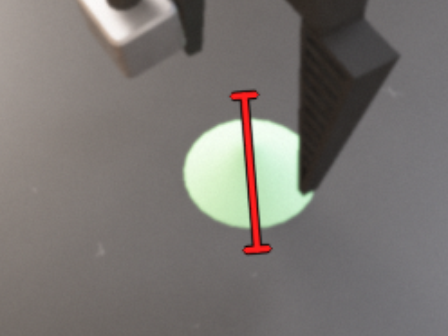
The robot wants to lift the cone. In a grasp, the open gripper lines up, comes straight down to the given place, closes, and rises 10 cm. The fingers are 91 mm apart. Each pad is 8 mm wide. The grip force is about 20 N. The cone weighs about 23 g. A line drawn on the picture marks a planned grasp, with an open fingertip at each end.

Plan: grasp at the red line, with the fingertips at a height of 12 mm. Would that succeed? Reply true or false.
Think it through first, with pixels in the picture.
Open fingertips: [244, 95] and [257, 249]
Way in: clear.
The fingers overlap it by 10 mm from their tips.
They meet a corner or a slope.
That's too steep for friction to hold.
Answer: false
